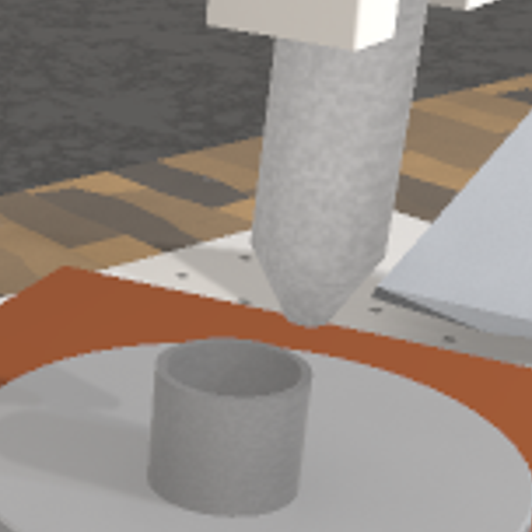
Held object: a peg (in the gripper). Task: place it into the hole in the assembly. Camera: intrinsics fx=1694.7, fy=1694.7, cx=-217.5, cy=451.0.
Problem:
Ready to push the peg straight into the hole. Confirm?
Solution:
Not yet. Move the peg 8.5 mm left and 11.1 mm closer to the camera. Then push it straight in.

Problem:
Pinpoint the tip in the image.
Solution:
(307, 318)

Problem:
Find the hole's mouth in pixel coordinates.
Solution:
(233, 368)

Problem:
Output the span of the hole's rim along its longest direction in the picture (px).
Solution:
137 px

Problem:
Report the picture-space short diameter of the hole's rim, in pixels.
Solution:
54 px

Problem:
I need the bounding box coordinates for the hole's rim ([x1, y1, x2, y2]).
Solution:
[165, 341, 302, 396]

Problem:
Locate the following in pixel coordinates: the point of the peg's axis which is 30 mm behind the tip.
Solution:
(339, 95)

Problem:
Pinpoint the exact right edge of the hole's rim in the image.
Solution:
(302, 374)

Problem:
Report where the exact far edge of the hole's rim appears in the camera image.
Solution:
(237, 342)

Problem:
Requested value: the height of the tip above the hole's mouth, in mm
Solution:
3.2 mm

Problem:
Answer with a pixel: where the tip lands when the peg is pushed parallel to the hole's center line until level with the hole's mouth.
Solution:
(304, 340)
